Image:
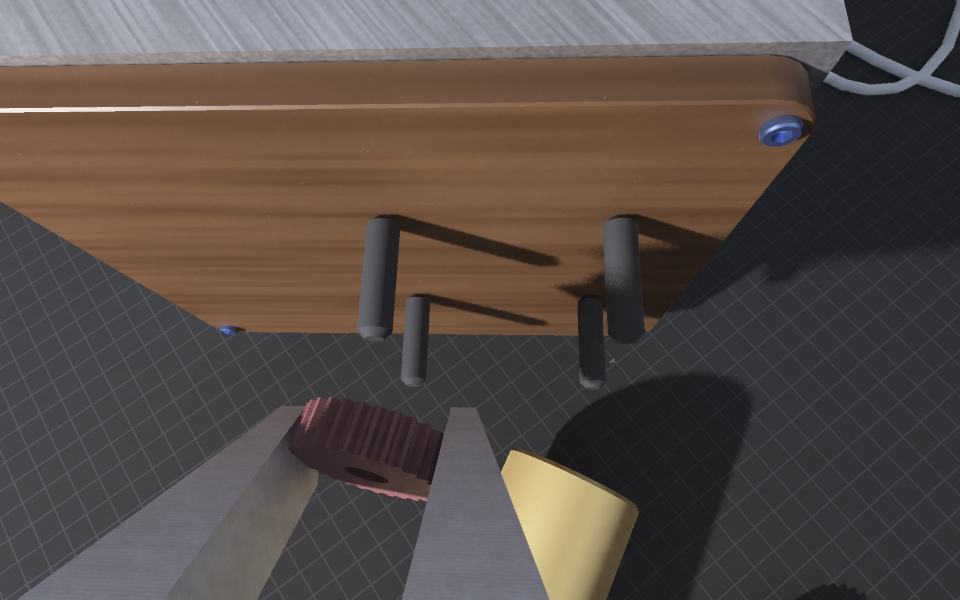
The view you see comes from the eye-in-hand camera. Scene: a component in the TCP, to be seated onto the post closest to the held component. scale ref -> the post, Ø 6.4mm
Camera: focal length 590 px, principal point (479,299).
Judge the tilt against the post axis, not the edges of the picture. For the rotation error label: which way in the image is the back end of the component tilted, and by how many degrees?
Left, 14°
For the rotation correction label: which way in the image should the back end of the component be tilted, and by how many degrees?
Right, 14°
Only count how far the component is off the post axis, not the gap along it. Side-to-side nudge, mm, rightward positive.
-3 mm
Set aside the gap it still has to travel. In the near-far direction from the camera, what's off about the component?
It's too far from the camera.
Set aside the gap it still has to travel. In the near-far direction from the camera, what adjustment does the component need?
Move it nearer the camera.
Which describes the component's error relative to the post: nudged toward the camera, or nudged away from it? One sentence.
It's nudged away from the camera.
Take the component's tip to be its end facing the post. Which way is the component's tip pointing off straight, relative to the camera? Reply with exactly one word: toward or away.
away
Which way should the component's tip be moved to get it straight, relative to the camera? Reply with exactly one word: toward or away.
toward
